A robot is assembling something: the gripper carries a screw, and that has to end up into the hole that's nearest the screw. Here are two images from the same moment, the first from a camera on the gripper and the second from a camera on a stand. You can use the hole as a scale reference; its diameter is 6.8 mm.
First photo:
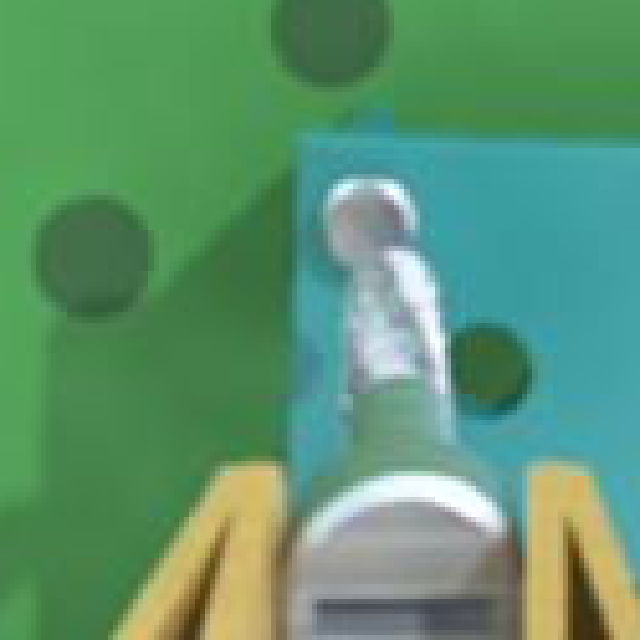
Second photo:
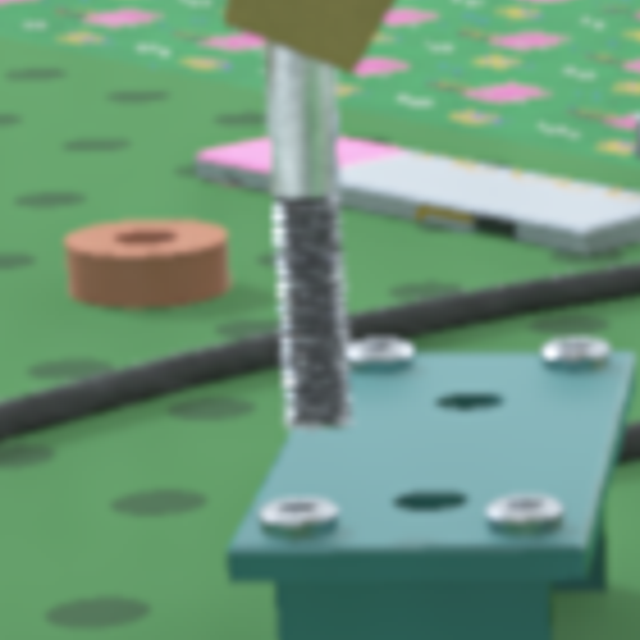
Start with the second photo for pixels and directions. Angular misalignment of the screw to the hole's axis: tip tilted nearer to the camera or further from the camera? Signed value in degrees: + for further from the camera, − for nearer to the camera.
-6
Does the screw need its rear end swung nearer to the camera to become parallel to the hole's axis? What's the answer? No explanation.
Yes
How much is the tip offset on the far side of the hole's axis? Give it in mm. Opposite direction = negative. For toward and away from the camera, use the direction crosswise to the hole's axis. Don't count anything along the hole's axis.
-4.9
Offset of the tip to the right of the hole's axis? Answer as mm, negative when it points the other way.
-9.1
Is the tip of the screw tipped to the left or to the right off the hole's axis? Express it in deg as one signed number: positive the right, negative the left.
0
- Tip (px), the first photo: [391, 293]
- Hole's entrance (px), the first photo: [484, 371]
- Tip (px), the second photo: [320, 425]
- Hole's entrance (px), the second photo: [430, 500]
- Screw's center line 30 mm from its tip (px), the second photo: [300, 79]
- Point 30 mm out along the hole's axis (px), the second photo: [411, 170]
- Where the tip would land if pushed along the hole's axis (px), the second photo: [326, 521]
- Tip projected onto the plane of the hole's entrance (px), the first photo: [403, 248]
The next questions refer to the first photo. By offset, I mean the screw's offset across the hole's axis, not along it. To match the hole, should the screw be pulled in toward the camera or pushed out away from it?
Pushed out
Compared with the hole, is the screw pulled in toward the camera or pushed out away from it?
Pulled in
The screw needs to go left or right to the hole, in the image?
Right
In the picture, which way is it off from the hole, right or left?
left
